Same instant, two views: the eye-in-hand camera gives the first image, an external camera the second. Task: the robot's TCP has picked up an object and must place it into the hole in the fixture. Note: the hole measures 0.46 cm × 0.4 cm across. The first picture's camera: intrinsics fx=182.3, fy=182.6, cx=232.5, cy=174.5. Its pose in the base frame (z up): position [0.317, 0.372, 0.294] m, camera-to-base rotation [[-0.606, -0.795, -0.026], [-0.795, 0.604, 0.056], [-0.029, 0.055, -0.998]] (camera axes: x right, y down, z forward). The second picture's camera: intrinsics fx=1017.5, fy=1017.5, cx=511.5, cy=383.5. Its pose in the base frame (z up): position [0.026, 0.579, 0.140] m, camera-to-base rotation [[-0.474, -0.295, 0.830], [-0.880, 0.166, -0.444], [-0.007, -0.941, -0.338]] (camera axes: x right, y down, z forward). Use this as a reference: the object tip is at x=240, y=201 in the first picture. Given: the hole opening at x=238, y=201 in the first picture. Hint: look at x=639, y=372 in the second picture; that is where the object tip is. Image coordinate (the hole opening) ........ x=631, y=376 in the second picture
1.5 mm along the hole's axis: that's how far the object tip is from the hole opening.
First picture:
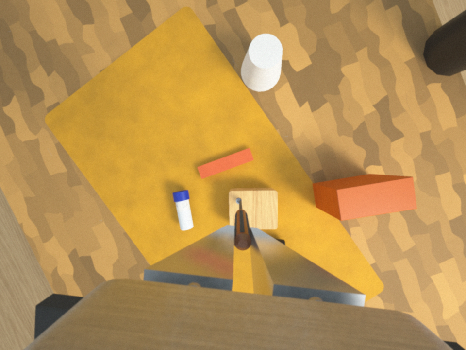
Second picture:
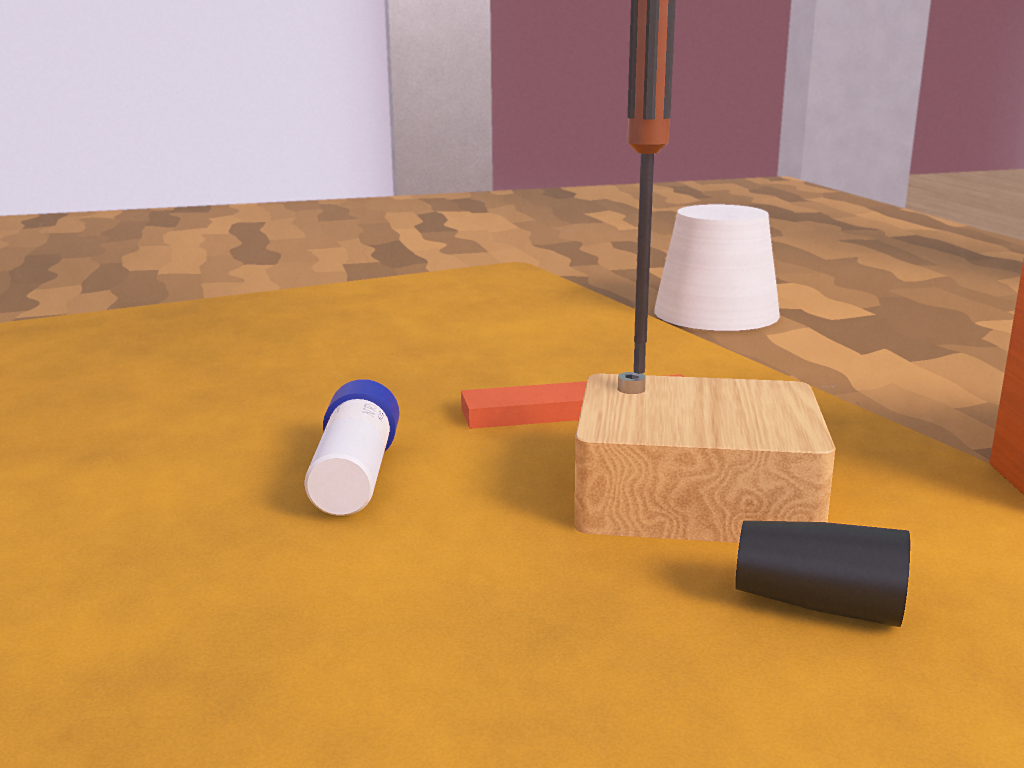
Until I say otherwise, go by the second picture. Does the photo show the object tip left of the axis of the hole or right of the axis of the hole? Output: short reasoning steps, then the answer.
Tip at x=639, y=372, hole at x=631, y=376
Gap along the axis ≈ 1.5 mm
Pushed straight in, it lands at x=639, y=376
Its miss has a component of 7.2 px right
Scale that way ≈ 3.2 px/mm
Offset = 7.2 / 3.2 = 2.2 mm
Final answer: right
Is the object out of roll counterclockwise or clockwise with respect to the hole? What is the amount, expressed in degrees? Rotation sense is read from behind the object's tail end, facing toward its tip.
Can't tell exactly from this view: probably between 11° clockwise and 26° counterclockwise. I'd look again from closer, or from another side.
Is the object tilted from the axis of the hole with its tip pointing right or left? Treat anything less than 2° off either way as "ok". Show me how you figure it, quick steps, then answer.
Tip at x=639, y=372
50 mm back along its center line: x=645, y=213
If it were straight, that would be at x=645, y=213
The difference has a component of 0.0 px left
At about 3.39 px/mm, that's 0.0 / 3.39 = 0.0 mm
Its tail end leans asin(0.0 / 50) = 0° that way
Final answer: ok
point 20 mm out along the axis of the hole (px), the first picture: x=238, y=204
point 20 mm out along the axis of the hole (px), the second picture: x=634, y=315
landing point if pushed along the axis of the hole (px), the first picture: x=240, y=201
